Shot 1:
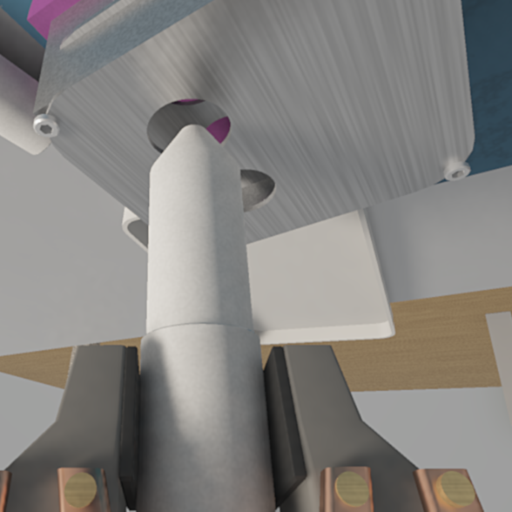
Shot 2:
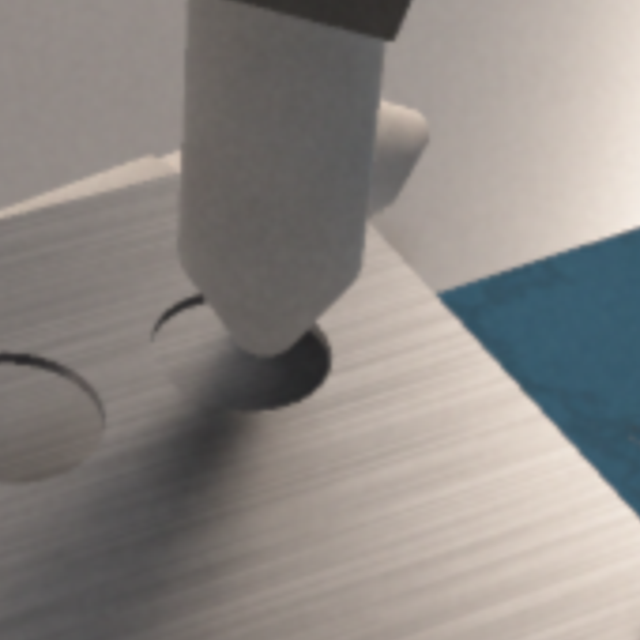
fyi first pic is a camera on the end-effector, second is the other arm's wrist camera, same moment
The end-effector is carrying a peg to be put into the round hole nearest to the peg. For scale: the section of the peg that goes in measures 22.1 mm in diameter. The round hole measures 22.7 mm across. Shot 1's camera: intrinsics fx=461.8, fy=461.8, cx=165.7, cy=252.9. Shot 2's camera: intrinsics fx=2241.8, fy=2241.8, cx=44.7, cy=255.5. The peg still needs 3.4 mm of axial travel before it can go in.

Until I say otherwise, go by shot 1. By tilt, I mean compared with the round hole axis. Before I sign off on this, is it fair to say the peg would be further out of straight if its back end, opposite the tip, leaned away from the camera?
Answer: Yes

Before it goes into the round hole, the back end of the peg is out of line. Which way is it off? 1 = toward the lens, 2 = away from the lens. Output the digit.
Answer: 2

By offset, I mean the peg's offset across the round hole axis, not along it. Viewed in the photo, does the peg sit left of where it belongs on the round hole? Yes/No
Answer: No

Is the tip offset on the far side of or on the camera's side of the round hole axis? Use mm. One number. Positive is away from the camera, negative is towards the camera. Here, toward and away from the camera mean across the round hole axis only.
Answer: -2.4

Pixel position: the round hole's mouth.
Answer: (189, 132)

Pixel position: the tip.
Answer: (193, 134)

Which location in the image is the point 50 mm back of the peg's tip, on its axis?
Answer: (199, 318)

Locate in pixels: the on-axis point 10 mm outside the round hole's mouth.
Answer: (190, 160)

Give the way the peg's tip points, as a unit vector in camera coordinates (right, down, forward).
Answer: [0.00, -0.89, 0.45]

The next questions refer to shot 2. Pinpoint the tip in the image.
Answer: (264, 336)

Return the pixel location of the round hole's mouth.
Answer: (241, 349)

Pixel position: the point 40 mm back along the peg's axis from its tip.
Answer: (283, 65)

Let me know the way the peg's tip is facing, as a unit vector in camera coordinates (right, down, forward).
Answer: [0.01, 0.78, 0.62]

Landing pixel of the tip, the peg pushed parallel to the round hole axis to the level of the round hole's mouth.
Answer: (261, 357)

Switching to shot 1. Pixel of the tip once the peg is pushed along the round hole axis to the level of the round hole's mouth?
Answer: (193, 125)
